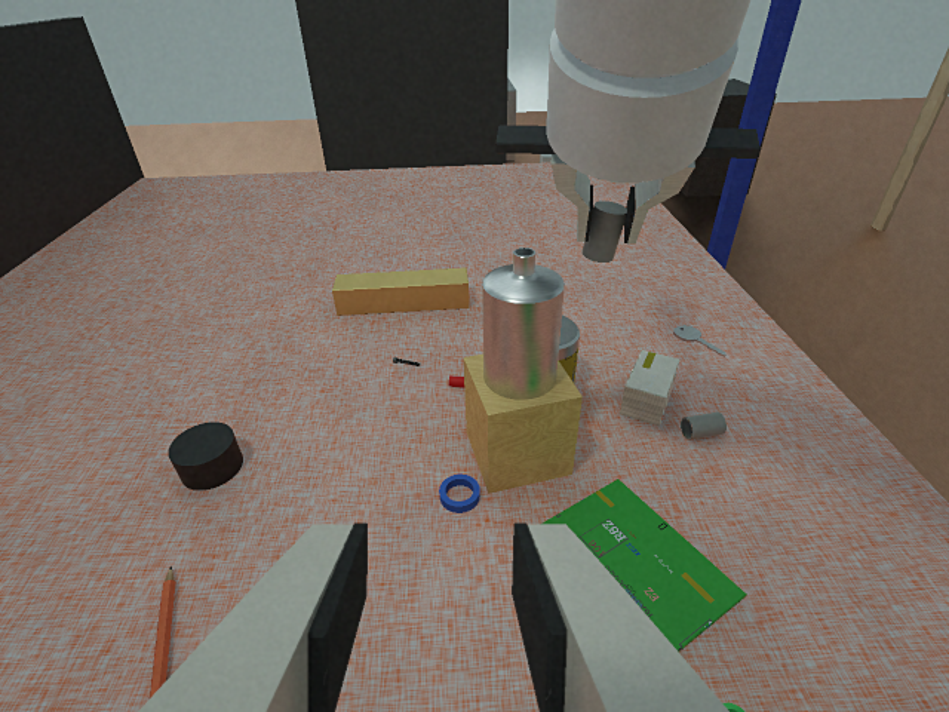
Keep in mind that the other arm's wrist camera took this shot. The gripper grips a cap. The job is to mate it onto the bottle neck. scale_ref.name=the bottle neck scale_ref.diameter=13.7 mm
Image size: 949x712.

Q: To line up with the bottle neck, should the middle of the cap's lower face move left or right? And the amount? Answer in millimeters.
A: left, 43.0 mm
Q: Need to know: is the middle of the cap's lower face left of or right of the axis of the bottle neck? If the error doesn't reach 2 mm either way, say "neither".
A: right
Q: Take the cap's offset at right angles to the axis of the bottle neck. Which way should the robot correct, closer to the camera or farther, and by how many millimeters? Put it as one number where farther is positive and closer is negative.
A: +7.2 mm
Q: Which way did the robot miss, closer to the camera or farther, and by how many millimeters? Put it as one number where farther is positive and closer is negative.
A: -7.2 mm
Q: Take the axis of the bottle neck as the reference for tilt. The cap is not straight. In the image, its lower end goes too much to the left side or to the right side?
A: left
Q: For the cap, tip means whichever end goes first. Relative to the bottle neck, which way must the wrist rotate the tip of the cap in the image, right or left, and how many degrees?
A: Right, 8 degrees
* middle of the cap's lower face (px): (597,255)
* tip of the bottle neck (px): (524,252)
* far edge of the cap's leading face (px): (597,248)
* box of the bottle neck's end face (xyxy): [513, 247, 535, 256]
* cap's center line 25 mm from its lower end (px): (609,214)
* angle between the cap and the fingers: 26 degrees
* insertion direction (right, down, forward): [0.02, 0.81, 0.59]
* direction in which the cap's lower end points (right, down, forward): [-0.12, 0.79, 0.60]
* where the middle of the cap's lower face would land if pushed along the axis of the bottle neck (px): (596,261)
